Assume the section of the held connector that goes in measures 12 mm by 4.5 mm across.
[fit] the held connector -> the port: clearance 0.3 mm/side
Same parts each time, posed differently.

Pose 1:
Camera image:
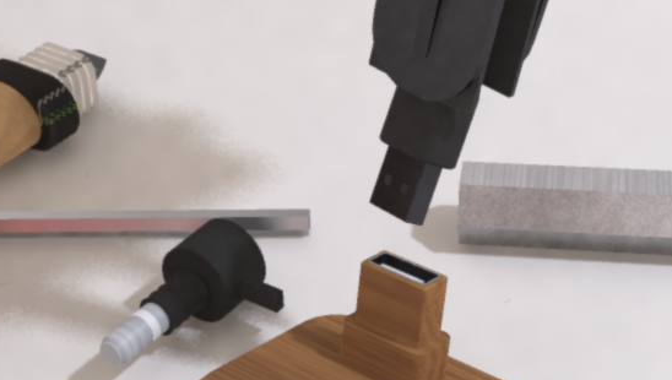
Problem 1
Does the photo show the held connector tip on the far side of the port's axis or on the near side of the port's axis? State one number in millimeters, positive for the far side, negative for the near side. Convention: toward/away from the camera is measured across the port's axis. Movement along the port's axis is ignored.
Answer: 4
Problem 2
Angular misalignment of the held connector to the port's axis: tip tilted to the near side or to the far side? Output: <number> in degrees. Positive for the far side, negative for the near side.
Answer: -16.4
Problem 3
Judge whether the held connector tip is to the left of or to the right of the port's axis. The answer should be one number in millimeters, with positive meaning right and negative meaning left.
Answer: -3
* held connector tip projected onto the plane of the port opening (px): [390, 257]

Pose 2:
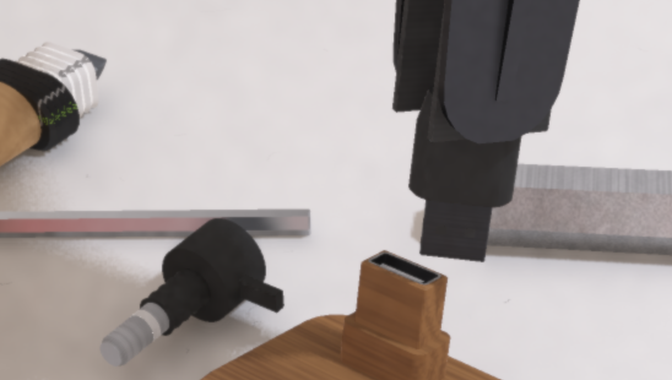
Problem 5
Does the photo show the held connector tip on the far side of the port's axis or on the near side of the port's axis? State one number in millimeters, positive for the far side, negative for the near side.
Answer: -4
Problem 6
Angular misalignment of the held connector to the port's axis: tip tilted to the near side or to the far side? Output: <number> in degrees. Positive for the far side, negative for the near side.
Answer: 0.0
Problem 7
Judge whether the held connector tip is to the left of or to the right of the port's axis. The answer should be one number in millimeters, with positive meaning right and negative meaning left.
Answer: 8
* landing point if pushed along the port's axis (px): [447, 284]

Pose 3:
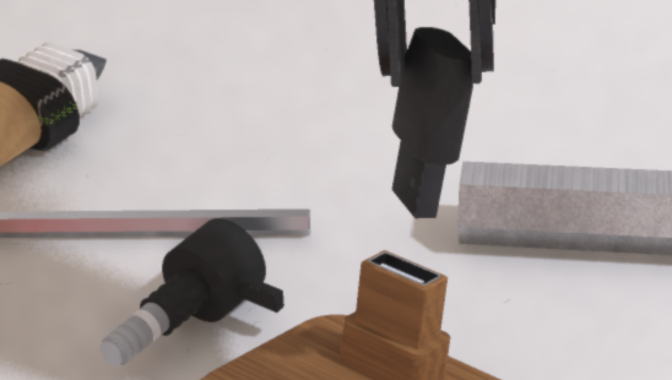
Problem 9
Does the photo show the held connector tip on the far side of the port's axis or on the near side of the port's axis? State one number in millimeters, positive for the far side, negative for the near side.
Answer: -3
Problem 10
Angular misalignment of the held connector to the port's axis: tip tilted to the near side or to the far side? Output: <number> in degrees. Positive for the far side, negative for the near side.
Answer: -0.4
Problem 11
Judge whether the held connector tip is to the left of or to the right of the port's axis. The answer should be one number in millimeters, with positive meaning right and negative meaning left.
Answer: 0
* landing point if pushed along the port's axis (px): [404, 276]

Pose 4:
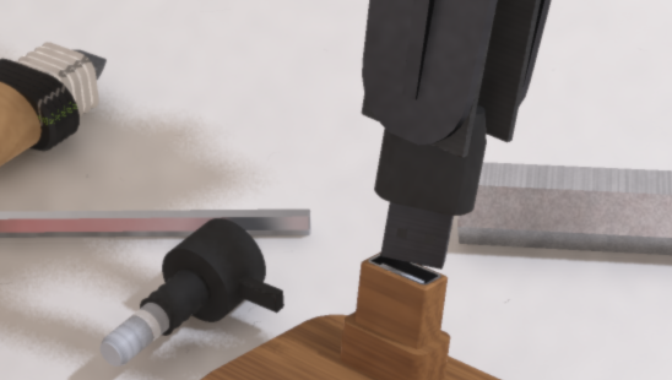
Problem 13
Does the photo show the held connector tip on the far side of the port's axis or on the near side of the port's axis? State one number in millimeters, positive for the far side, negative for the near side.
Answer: 1
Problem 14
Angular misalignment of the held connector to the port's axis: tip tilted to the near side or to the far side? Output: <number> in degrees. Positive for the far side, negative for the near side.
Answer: -1.7
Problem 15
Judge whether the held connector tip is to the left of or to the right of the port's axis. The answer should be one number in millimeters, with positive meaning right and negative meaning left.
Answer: 1
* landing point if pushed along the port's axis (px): [411, 267]

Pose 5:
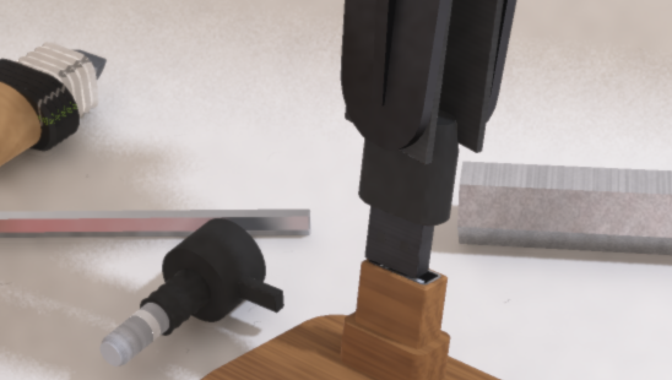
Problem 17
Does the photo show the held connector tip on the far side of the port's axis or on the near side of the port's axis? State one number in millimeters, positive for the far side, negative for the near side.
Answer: 1
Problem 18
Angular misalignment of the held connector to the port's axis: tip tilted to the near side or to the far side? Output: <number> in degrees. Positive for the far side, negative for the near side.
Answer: 0.1
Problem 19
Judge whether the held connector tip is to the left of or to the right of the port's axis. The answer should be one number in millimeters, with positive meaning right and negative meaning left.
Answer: -2
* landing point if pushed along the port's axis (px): [396, 265]

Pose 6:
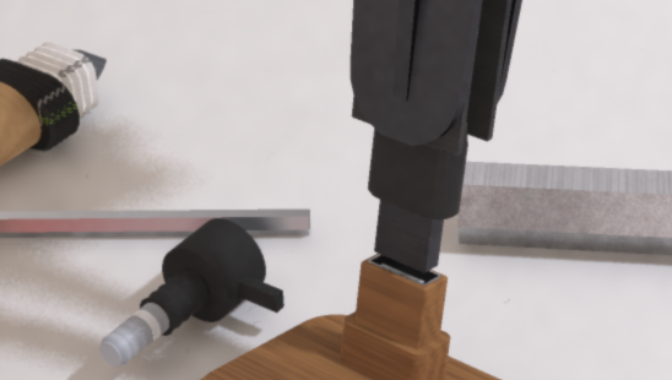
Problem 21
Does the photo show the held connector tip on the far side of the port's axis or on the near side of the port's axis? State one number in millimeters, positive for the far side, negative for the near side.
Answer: 0
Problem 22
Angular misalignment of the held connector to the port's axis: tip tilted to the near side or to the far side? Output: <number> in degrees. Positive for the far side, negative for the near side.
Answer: 0.0
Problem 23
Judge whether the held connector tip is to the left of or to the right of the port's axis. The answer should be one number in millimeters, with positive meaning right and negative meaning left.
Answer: 0
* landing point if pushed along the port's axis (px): [404, 268]
